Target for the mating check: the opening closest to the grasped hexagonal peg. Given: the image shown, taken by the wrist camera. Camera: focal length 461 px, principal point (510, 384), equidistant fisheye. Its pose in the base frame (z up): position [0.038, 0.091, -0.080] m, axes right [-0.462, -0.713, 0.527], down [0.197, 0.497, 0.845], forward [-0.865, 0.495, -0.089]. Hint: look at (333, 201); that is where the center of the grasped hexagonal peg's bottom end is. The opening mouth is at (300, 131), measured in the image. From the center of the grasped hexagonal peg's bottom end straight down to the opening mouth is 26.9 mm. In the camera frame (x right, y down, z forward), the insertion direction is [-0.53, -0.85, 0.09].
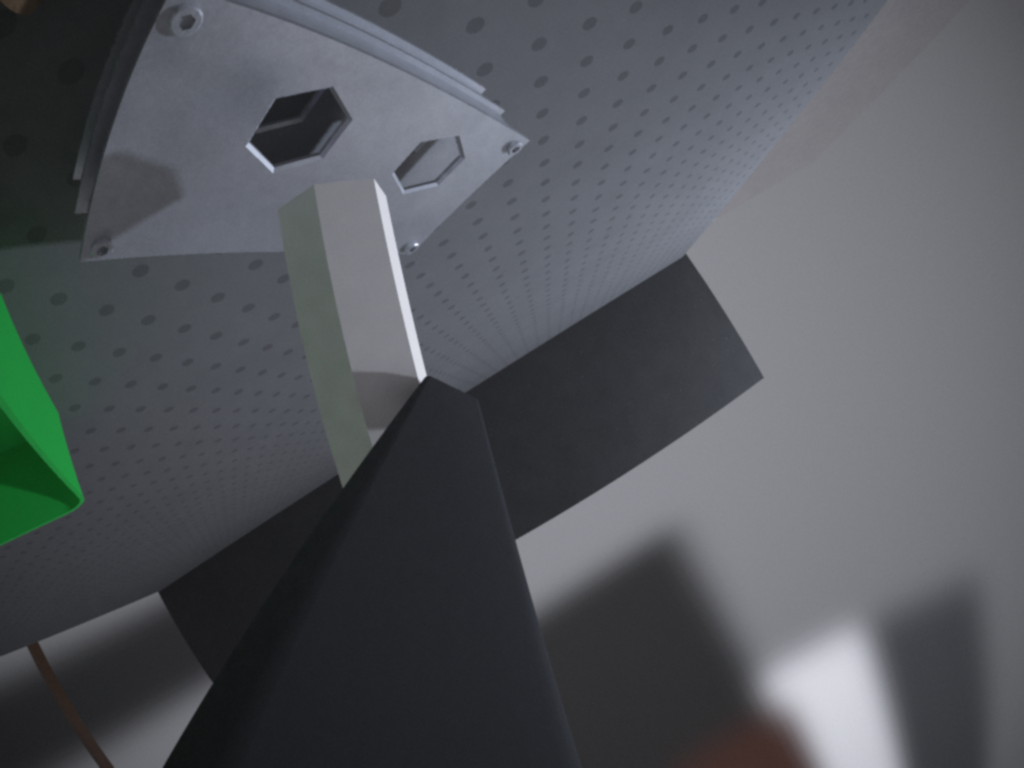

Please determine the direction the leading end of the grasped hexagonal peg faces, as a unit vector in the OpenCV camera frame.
[-0.23, -0.97, -0.11]
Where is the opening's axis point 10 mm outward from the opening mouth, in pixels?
(313, 155)
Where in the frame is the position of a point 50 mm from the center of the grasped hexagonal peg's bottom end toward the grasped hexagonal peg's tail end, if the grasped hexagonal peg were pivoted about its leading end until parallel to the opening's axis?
(442, 394)
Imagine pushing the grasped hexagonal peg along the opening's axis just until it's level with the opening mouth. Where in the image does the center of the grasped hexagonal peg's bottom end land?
(295, 130)
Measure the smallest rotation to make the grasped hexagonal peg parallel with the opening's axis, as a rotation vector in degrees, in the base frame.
[22, 1, 0]
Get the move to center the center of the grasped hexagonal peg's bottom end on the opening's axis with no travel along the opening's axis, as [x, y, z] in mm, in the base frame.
[-1.6, 0.0, 0.0]
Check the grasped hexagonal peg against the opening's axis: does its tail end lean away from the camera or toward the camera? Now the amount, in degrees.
Away, 14 deg
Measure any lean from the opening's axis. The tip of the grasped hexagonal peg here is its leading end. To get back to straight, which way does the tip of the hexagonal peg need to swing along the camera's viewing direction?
Away from the camera
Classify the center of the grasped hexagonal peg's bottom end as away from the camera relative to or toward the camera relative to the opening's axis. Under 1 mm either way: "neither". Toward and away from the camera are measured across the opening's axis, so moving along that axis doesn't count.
Toward
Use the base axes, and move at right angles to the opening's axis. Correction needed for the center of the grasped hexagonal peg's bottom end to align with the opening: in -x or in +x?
-x
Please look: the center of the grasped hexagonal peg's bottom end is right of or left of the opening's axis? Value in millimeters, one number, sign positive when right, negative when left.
-1
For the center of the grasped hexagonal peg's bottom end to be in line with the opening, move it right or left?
Right
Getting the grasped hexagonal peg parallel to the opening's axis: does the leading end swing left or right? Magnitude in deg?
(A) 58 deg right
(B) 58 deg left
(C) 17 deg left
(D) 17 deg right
C
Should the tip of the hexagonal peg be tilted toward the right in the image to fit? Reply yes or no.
no
